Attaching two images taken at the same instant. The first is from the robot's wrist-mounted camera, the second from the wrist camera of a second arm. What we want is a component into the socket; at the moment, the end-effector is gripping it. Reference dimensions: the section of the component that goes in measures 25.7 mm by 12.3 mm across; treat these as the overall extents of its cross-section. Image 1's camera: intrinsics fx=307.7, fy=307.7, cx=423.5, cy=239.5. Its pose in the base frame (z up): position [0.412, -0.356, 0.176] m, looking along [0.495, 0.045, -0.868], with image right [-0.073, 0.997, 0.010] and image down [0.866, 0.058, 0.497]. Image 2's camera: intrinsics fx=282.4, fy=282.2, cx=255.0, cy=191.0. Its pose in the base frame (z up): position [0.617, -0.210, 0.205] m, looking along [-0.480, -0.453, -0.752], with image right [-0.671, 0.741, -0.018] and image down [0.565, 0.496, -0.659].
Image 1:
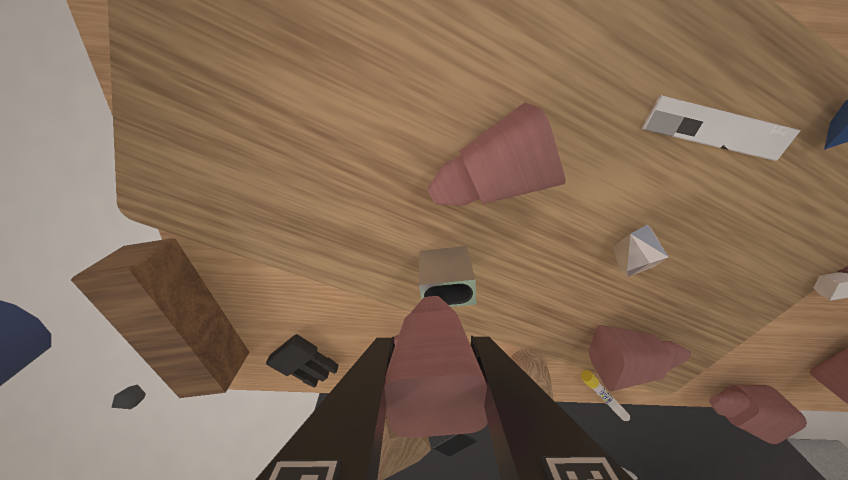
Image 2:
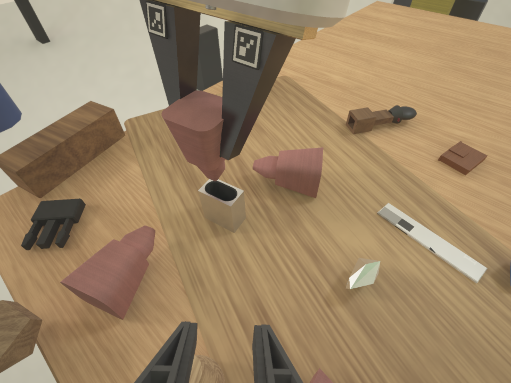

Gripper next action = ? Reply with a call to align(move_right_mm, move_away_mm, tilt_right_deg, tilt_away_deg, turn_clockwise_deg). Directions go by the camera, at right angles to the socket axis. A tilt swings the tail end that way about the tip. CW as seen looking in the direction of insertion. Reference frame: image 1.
align(9.9, 3.2, 0, 0, 0)

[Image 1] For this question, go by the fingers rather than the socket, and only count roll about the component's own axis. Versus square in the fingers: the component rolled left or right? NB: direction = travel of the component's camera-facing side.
Left

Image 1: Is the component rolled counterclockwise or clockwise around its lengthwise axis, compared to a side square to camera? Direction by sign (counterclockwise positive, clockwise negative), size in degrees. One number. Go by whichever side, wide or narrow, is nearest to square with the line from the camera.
4.4
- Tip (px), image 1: (431, 299)
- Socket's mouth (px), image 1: (448, 295)
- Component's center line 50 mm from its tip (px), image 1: (434, 380)
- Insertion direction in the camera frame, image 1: [-0.01, -0.50, 0.87]
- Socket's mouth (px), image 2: (220, 190)
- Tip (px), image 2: (212, 177)
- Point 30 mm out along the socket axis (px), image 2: (216, 163)
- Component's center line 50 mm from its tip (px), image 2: (202, 125)
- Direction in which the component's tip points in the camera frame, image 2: [0.02, 0.66, 0.75]
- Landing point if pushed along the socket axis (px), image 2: (213, 183)
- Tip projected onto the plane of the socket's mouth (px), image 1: (430, 292)
